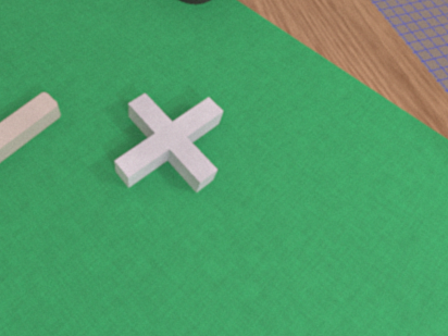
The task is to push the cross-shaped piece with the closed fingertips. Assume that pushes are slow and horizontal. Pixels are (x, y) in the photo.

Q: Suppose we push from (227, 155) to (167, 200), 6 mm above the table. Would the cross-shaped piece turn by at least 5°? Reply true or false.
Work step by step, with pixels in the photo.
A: In the photo, it goes mostly left.
The center of mass is at (169, 141).
The push's line passes below the center of mass.
Pushing left, below the center of mass, turns it clockwise.
Answer: true
